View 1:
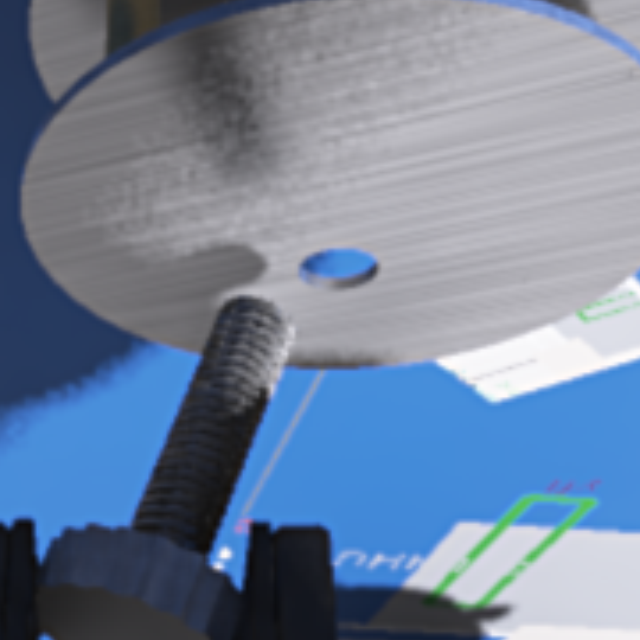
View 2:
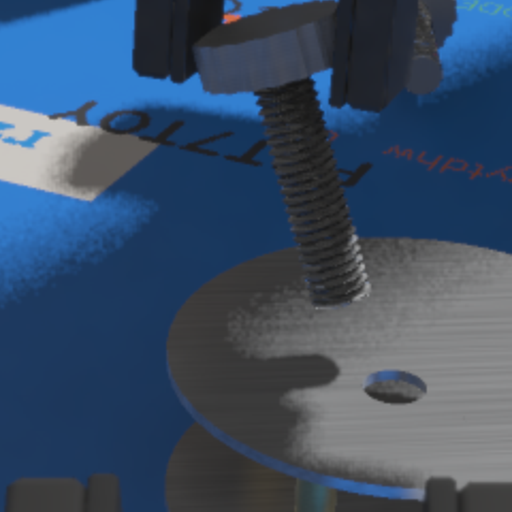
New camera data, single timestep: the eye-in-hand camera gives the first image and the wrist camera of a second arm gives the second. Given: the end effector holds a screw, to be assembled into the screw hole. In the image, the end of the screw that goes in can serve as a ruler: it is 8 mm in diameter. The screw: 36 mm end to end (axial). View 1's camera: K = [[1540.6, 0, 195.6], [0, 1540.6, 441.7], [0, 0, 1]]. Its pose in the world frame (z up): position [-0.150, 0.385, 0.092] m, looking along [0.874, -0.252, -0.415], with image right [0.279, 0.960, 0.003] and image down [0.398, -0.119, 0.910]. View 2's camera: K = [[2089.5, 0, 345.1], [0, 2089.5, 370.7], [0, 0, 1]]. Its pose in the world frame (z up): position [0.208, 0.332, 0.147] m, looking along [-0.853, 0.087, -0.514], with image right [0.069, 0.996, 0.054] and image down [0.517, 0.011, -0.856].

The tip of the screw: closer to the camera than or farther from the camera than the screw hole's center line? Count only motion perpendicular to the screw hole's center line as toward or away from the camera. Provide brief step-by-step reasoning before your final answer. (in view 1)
View 1: tip at [259, 319], screw hole at [338, 269]
View 2: tip at [341, 298], screw hole at [394, 386]
Let g be the gap along the axis, d the offset away from view 1's camera, and s the offset to the right in view 1
s ≈ -8.0 mm
In view 1 it looks 4.4 mm out along the axis: 0.86 g + 0.51 d + 0.01 s = 4.4
In view 2 it looks 10.7 mm out along the axis: 0.85 g - 0.52 d - 0.04 s = 10.7
Solving: g = 8.7 mm, d = -5.8 mm
Final answer: closer
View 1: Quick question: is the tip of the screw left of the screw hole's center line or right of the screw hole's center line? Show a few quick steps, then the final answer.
Tip at [259, 319], screw hole at [338, 269]
Gap along the axis ≈ 8.7 mm
Pushed straight in, it lands at [257, 243]
Its miss has a component of 79.6 px left
Scale that way ≈ 9.96 px/mm
Offset = 79.6 / 9.96 = 8.0 mm
Final answer: left
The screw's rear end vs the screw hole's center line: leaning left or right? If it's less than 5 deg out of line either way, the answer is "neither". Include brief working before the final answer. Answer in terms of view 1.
Tip at [259, 319]
30 mm back along its center line: [152, 582]
If it were straight, that would be at [266, 616]
The difference has a component of 110.2 px left
At about 11.34 px/mm, that's 110.2 / 11.34 = 9.7 mm
Its rear end leans asin(9.7 / 30) = 19° that way, so its tip points right
Final answer: left
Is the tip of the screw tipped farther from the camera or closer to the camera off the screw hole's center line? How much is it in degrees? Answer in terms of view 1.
farther, 9 deg
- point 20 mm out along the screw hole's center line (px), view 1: [346, 447]
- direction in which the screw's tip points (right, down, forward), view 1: [0.33, -0.80, 0.50]
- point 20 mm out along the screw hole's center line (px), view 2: [405, 246]
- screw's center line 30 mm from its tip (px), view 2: [279, 71]
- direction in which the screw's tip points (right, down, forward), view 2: [0.25, 0.91, 0.33]
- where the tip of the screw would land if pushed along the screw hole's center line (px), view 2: [338, 356]
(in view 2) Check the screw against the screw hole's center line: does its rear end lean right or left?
left
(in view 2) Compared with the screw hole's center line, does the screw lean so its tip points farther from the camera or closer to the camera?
closer
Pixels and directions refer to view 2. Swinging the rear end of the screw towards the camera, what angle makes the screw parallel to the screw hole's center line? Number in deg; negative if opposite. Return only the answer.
10
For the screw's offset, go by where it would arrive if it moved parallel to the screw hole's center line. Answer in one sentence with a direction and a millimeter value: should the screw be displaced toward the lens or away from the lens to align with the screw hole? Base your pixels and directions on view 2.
It should be displaced 6.4 mm toward the lens.
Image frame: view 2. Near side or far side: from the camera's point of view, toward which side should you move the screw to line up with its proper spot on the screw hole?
Near side
